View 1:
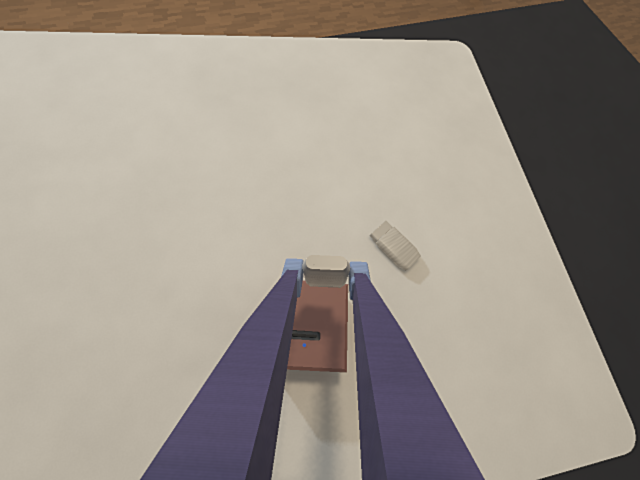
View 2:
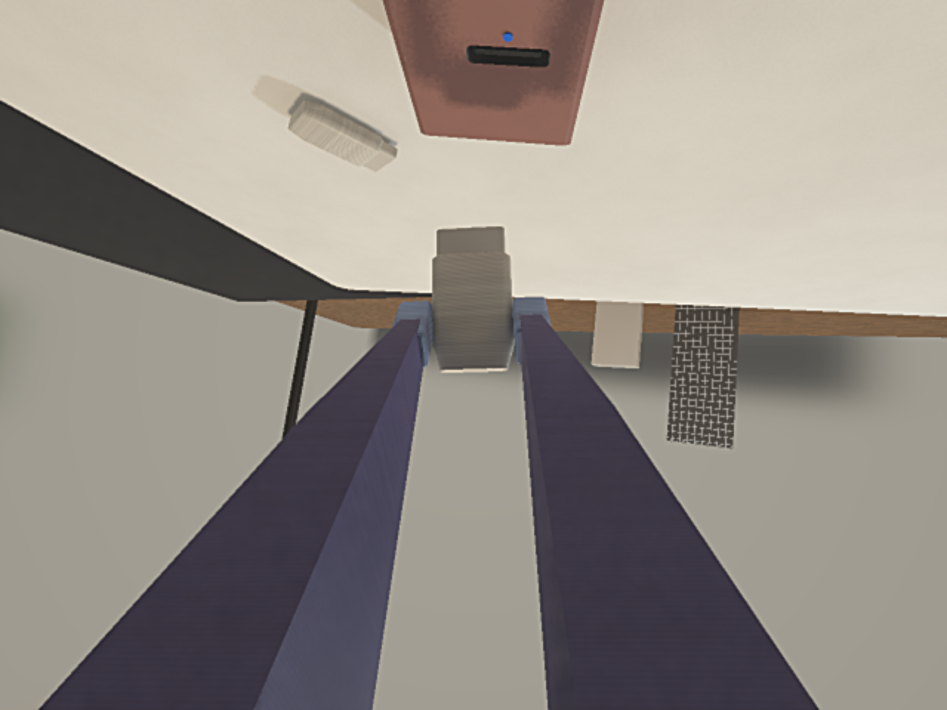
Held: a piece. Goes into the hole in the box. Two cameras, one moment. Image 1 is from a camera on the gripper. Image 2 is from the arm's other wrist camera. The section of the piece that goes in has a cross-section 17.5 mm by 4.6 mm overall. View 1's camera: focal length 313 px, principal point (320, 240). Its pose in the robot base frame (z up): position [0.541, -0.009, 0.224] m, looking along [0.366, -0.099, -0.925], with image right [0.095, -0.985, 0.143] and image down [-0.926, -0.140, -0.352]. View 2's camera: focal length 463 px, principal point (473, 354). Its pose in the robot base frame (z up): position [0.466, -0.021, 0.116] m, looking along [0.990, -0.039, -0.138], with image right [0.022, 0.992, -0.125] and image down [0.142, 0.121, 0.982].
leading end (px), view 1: (325, 282)
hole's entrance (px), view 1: (304, 335)
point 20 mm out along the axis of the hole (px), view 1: (308, 332)
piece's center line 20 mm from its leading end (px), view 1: (326, 272)
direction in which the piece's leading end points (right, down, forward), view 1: [0.01, 0.35, 0.94]
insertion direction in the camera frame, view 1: [-0.14, 0.35, 0.93]
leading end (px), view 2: (470, 230)
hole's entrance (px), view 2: (507, 56)
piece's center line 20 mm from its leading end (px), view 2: (472, 306)
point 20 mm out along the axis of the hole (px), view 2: (496, 142)
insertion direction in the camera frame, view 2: [0.13, -0.98, 0.14]
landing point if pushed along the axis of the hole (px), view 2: (484, 126)
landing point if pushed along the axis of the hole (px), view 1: (317, 293)
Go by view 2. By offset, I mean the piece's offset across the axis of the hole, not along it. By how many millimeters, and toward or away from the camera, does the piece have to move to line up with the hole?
24.7 mm toward the camera.
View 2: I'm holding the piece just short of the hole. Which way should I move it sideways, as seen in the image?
Right.
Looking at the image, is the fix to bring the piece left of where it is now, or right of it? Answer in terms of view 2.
The fix is to bring it right.
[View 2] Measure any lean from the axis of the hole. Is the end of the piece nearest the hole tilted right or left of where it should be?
left
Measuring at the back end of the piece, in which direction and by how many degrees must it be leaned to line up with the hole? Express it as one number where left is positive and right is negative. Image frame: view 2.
+8°
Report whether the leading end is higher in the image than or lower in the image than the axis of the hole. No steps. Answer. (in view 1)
higher
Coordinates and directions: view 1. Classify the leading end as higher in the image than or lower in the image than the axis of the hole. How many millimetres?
higher, 23.8 mm
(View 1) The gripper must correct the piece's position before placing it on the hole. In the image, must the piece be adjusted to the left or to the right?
To the left
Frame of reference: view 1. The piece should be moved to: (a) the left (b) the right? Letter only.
a
